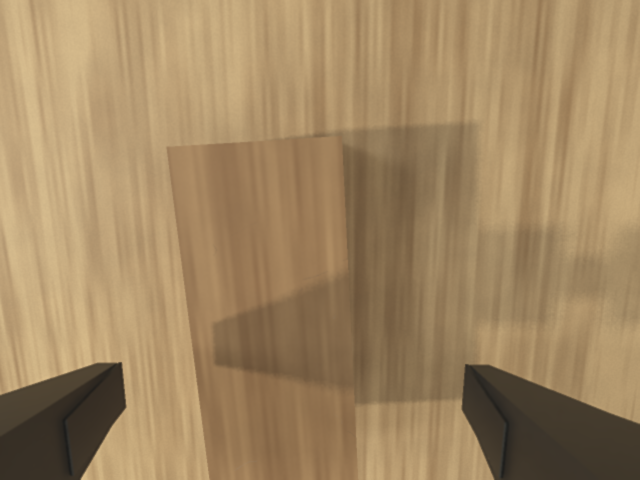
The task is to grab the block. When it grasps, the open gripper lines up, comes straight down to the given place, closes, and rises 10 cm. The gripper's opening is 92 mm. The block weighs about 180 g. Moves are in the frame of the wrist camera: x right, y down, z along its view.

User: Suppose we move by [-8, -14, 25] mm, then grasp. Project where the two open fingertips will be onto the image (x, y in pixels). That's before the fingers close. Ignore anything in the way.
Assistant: [136, 315] and [413, 317]

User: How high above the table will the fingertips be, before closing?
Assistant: 45 mm

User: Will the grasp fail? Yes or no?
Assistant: No

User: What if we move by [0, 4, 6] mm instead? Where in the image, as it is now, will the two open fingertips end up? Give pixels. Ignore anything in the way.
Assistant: [134, 390] and [456, 392]

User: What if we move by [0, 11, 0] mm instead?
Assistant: [124, 426] and [462, 428]
